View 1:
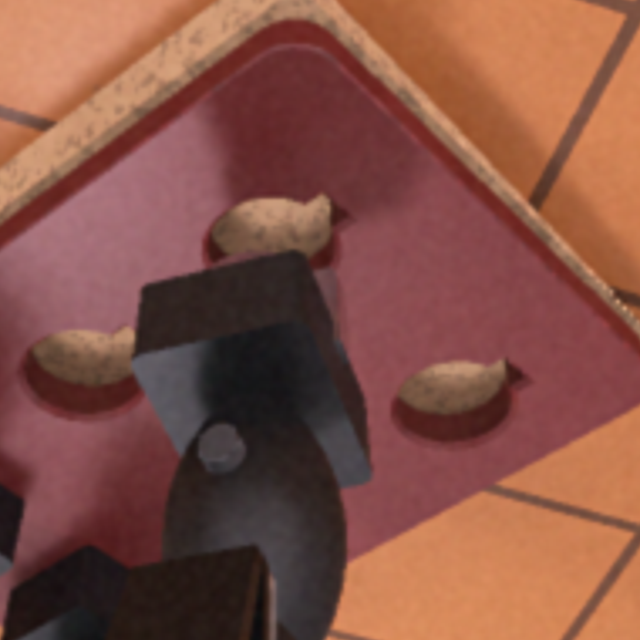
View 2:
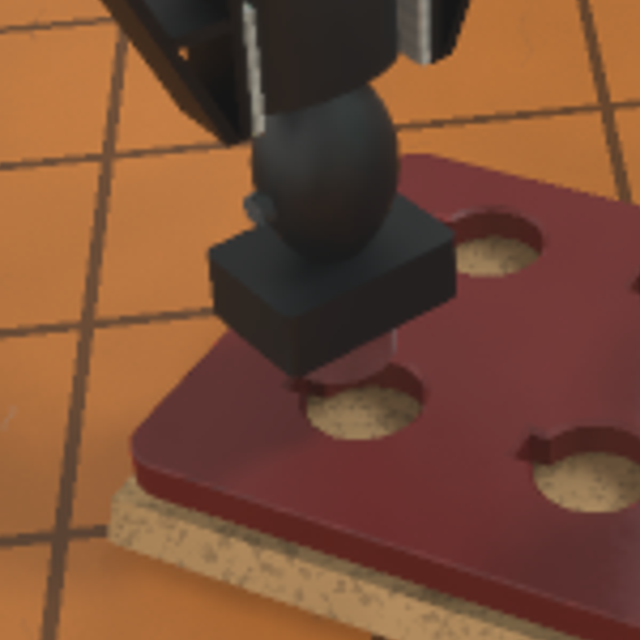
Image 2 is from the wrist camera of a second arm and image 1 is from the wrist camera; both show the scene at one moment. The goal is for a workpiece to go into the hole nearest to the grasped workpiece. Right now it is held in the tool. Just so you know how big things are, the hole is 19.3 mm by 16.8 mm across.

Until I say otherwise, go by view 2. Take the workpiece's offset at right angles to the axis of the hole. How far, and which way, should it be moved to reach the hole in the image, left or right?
2.7 mm right

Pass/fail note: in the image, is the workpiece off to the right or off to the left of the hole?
Off to the left

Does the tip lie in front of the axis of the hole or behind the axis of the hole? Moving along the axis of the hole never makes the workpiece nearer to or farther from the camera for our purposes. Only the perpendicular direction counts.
In front

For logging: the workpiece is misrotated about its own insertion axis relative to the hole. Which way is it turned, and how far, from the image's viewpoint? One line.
clockwise 23.8 degrees

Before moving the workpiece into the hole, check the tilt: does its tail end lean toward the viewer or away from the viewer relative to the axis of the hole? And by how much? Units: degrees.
0.2° away
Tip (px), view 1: [257, 296]
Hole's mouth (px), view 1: [271, 252]
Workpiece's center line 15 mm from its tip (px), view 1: [256, 403]
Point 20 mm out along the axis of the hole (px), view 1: [272, 378]
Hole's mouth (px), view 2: [364, 394]
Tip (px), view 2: [339, 348]
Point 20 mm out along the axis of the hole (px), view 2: [353, 280]
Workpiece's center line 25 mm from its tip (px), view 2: [328, 194]
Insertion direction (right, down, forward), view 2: [0.01, 0.82, 0.57]
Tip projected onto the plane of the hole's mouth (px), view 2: [345, 409]
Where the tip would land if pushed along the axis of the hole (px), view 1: [257, 233]

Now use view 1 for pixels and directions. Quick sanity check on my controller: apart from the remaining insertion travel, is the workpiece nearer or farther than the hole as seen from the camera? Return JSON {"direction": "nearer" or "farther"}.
{"direction": "nearer"}
